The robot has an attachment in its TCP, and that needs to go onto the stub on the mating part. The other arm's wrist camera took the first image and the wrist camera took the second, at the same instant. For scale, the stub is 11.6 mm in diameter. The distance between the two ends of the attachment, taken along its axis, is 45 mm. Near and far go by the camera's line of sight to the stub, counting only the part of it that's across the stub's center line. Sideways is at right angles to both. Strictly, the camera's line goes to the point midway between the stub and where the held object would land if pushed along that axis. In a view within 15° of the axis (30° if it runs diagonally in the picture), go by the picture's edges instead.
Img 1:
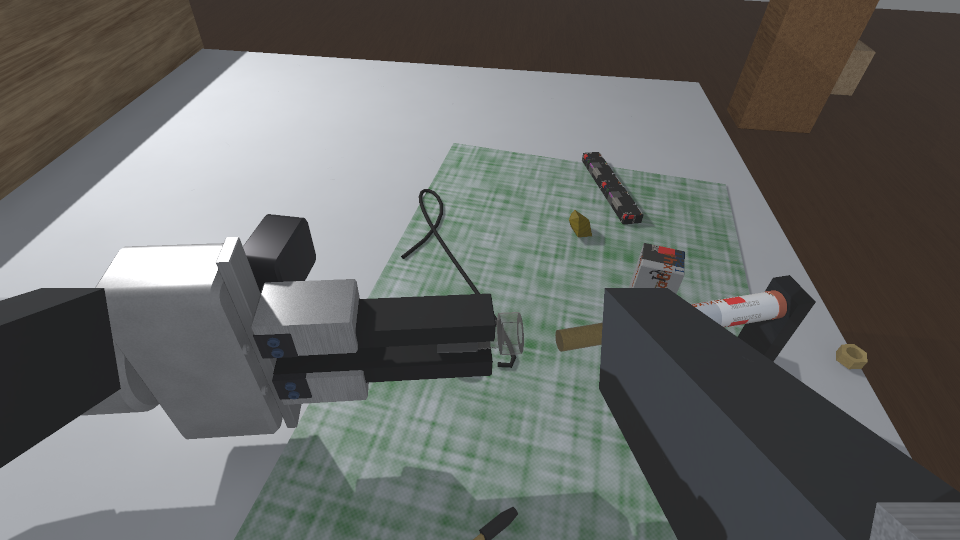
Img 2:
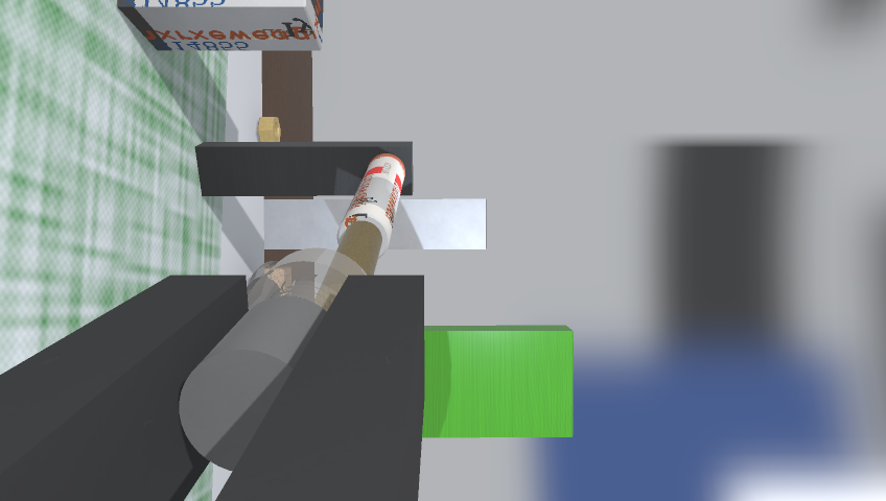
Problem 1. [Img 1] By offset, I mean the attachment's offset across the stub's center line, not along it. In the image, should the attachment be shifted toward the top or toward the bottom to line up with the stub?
Toward the bottom
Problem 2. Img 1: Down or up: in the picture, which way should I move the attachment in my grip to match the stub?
down
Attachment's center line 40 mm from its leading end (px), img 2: (258, 395)
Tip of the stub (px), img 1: (559, 340)
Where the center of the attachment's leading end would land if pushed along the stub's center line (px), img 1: (552, 327)
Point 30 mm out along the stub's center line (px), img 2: (314, 378)
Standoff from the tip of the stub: 19 mm
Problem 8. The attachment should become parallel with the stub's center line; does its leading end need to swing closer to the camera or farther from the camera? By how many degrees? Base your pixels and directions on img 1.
Farther, 5.2°
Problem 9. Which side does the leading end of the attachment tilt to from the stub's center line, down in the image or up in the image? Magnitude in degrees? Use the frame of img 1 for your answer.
Down, 6.3°
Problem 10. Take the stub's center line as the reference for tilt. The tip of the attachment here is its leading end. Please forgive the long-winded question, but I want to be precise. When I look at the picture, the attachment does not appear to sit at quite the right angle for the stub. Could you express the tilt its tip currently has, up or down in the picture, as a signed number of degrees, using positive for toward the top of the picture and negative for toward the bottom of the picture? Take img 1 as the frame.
-6.3°
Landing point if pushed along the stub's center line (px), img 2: (334, 267)
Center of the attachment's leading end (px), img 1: (520, 332)
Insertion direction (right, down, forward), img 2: [-0.01, -0.35, 0.94]
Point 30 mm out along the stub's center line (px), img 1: (504, 350)
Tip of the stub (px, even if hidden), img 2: (339, 306)
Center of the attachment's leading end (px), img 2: (319, 303)
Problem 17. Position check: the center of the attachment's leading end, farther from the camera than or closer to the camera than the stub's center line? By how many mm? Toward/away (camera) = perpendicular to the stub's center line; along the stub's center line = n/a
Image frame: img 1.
Farther, 6 mm
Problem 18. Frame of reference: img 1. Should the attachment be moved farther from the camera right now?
No
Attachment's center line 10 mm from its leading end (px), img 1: (501, 333)
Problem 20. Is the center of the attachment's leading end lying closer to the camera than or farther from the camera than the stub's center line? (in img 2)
Closer
